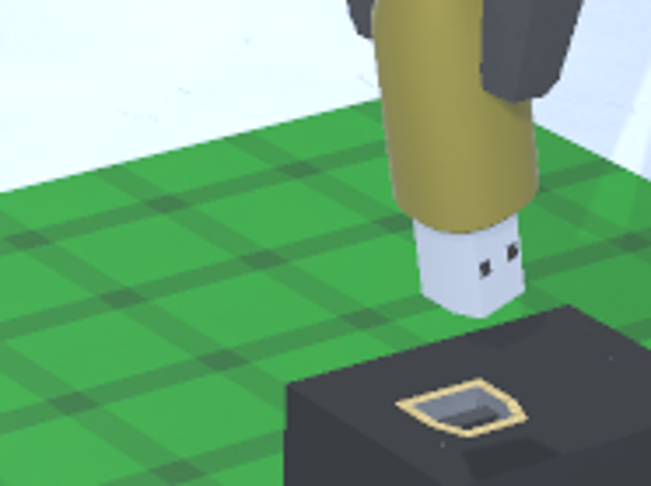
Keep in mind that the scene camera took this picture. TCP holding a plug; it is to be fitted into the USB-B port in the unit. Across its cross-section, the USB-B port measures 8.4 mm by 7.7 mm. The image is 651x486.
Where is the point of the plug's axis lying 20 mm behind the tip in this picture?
(458,123)
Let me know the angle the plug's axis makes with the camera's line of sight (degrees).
52°
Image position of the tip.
(478,291)
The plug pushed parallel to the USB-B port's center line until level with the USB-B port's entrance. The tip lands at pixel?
(472,413)
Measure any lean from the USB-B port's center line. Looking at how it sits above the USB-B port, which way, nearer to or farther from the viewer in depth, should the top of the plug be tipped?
Away from the viewer
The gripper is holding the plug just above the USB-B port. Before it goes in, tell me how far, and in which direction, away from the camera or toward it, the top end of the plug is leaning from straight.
14 degrees, toward the camera
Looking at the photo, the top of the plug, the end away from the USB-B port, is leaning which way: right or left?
left
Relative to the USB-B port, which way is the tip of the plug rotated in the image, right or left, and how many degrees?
Right, 7 degrees
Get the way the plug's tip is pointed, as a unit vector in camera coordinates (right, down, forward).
[0.10, 0.71, 0.70]
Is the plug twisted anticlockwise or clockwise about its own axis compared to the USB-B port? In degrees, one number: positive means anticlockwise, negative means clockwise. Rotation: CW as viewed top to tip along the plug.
5
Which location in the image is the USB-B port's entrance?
(467,409)
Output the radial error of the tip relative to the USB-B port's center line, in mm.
1.0 mm
